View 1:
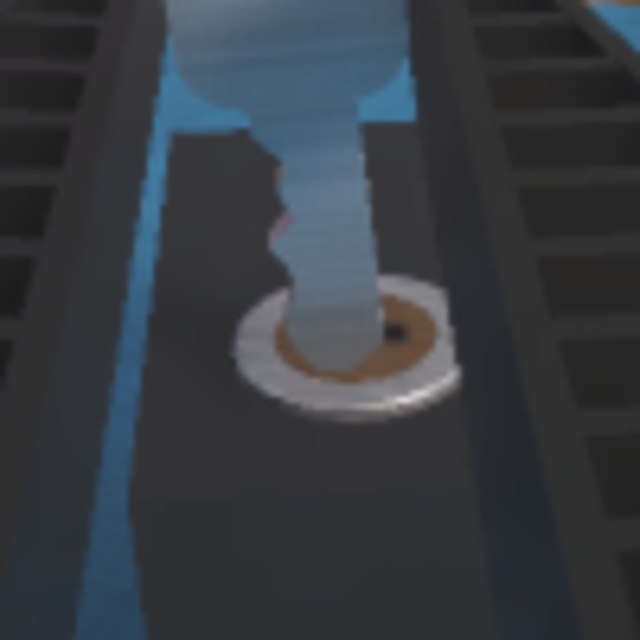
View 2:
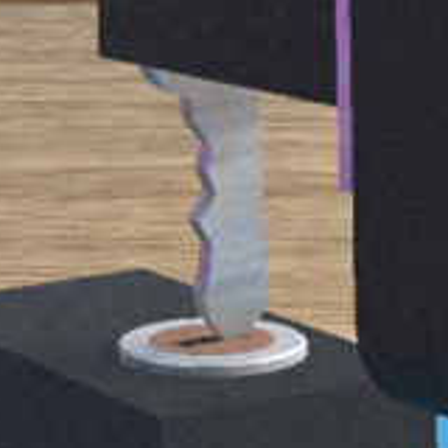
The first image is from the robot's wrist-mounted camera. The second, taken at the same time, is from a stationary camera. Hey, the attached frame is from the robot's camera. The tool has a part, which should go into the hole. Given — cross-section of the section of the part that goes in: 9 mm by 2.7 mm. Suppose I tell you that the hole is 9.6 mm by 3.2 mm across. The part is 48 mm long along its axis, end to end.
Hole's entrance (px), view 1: [355, 335]
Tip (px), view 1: [336, 362]
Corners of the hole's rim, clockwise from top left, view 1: [302, 328], [406, 322], [409, 342], [303, 348]
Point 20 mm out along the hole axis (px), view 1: [346, 155]
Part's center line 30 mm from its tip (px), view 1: [298, 85]
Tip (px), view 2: [229, 335]
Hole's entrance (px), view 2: [211, 339]
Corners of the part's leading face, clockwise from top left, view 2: [213, 335], [233, 330], [245, 336], [225, 341]
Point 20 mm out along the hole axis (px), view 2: [206, 173]
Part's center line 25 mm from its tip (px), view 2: [219, 126]
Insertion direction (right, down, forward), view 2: [0.05, 0.99, 0.12]
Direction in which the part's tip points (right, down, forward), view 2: [0.07, 0.98, 0.20]
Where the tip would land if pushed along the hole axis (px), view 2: [230, 353]
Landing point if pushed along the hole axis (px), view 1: [337, 380]
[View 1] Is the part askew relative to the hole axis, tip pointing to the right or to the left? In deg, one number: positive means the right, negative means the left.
3
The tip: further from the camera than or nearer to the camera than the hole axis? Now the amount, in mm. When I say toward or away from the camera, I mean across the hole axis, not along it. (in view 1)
Nearer, 6.9 mm
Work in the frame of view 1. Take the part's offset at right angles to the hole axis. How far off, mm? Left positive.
1.8 mm
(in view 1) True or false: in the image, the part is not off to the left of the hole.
False
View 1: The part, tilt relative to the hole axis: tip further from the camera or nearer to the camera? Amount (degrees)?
Further, 4°
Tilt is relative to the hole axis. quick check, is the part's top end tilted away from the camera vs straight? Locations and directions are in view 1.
no
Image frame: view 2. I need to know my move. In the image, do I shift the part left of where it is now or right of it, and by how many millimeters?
Left of it, 2.1 mm
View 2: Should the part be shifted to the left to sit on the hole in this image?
Yes
